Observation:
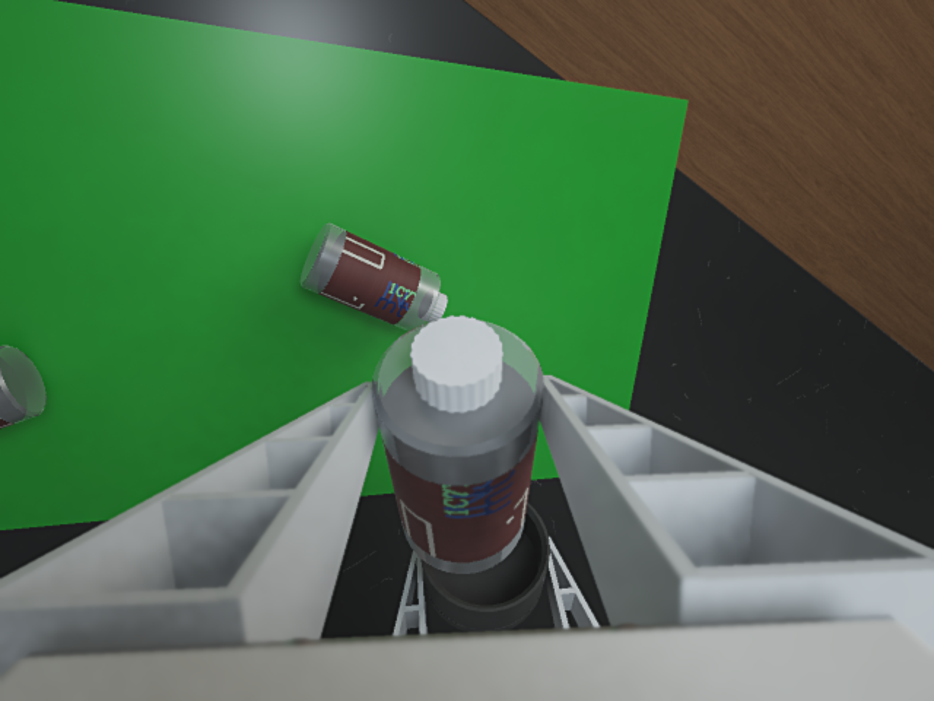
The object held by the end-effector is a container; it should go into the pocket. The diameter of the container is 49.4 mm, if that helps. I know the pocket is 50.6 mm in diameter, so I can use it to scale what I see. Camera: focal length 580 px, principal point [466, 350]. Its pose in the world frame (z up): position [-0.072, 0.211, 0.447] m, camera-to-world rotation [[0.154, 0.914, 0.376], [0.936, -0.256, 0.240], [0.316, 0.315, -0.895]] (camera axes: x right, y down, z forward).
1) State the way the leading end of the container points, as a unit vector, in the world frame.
[0.88, 0.03, -0.48]
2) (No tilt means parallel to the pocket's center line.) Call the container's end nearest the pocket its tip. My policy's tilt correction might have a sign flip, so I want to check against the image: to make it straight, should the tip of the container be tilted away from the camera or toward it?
The tip should be tilted toward the camera.
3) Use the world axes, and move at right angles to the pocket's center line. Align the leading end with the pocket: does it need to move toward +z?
yes
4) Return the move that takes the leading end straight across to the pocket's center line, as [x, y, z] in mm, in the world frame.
[1.7, 8.7, 3.4]
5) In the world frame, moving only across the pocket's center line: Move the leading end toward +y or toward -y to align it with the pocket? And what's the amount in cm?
+y, 0.87 cm
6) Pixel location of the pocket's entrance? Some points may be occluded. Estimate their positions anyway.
[484, 544]
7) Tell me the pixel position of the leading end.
[463, 514]
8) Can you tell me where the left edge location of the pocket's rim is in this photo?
[427, 542]
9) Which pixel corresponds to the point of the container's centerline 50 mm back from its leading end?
[460, 451]
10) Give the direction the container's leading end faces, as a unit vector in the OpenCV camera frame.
[0.01, 0.64, 0.77]
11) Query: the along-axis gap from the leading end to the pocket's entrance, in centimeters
2.72 cm
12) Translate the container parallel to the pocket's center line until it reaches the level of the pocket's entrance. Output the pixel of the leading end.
[463, 543]
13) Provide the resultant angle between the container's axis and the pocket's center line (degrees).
3°
